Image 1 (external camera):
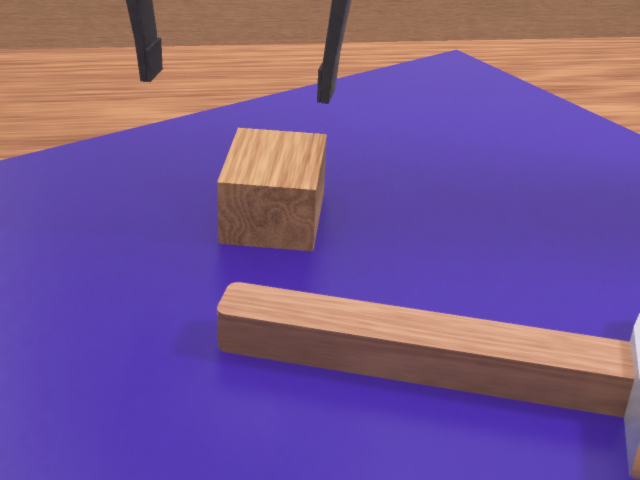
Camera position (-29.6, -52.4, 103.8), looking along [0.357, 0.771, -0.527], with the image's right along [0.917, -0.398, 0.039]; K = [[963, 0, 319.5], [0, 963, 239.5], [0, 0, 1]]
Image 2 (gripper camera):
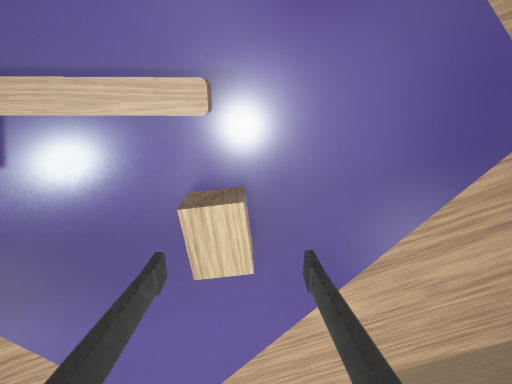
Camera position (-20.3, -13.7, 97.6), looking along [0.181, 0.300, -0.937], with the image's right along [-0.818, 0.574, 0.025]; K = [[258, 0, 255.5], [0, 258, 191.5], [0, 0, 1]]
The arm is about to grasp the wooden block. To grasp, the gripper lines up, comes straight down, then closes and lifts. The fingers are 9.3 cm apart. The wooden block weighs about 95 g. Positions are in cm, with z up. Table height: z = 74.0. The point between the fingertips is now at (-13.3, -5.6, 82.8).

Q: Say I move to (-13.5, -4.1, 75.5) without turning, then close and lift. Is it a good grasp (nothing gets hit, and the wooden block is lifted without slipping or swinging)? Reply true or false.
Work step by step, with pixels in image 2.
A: Open fingertips: (201, 227) and (297, 226)
Their height above the table: 1.5 cm
Way in: a finger hits the wooden block at (196, 250).
Answer: false
